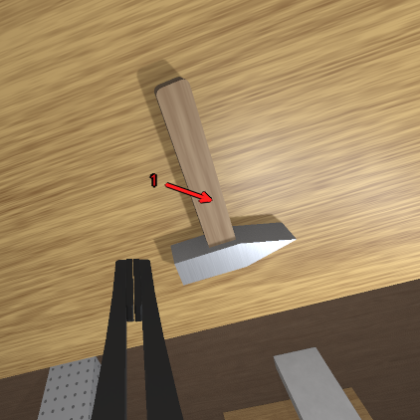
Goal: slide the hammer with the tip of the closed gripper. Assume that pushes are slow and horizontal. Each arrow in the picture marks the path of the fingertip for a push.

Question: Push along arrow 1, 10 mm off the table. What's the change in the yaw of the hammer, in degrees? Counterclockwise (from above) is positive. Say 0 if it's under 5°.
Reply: -19
